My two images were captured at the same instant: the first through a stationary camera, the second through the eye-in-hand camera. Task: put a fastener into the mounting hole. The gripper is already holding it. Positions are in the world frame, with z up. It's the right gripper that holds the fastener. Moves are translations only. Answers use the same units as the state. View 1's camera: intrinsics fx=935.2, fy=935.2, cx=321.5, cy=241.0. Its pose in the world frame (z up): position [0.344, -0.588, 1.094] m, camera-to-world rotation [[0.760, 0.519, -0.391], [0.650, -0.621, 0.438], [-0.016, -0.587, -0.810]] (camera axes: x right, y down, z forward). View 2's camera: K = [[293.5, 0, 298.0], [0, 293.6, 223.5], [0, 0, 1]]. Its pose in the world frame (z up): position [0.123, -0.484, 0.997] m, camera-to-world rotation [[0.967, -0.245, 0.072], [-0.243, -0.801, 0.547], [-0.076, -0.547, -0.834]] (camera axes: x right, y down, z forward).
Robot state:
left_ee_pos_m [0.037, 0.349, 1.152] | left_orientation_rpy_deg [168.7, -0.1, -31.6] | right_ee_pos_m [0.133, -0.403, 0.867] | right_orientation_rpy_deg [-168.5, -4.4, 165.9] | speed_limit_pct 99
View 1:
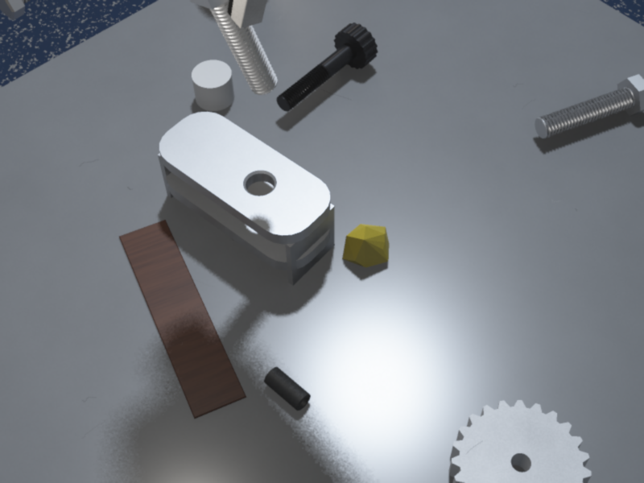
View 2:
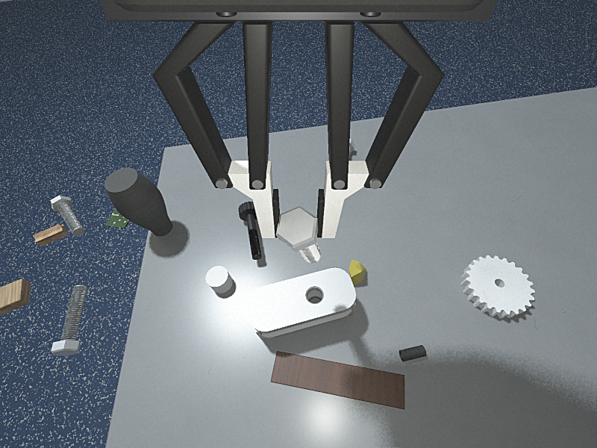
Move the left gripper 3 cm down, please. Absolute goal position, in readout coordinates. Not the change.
[0.037, 0.349, 1.122]
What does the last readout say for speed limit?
99%
